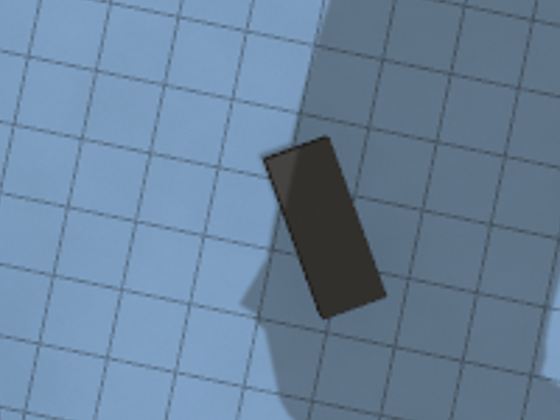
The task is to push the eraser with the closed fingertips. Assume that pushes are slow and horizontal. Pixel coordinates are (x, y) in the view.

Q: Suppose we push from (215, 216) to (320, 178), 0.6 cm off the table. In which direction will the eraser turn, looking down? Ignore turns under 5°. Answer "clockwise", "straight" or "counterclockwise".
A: clockwise
